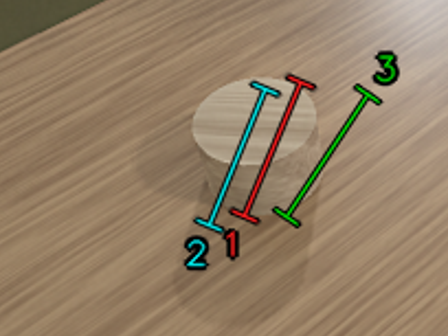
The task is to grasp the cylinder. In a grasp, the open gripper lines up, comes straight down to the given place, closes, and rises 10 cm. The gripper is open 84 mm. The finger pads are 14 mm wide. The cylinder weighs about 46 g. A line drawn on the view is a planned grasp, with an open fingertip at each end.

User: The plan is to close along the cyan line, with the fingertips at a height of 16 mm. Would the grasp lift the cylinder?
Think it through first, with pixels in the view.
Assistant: Open fingertips: [209, 225] and [265, 89]
Way in: clear.
The fingers overlap it by 17 mm from their tips.
Width at the pads: 53 mm
Once gripped, the pads press on it about 5° from head-on.
Weight: about 46 g
Center of mass: [260, 145], 8 mm horizontally from the middle of where it's gripped
The pads can hold that.
Answer: Yes.
